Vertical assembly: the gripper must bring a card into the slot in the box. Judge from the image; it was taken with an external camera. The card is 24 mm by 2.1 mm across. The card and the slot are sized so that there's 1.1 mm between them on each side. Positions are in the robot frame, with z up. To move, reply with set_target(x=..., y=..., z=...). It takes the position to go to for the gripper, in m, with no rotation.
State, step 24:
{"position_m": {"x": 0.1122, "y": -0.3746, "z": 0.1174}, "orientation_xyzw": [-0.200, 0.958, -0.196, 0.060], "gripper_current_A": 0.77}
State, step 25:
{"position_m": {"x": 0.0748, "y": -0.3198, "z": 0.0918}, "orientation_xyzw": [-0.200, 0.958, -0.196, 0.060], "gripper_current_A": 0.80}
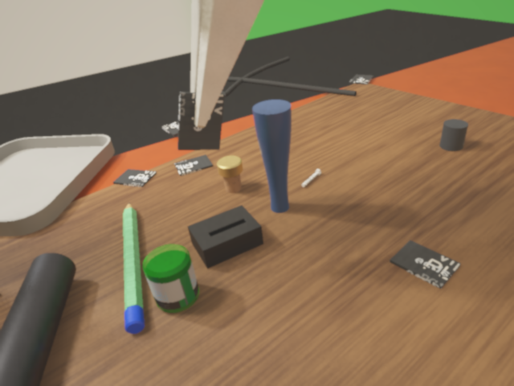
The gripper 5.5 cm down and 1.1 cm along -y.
set_target(x=0.0748, y=-0.3308, z=0.0368)
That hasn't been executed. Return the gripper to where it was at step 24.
set_target(x=0.1122, y=-0.3746, z=0.1174)
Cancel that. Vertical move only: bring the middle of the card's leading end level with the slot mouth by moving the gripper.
set_target(x=0.0748, y=-0.3198, z=0.0313)
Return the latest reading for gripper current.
0.80 A
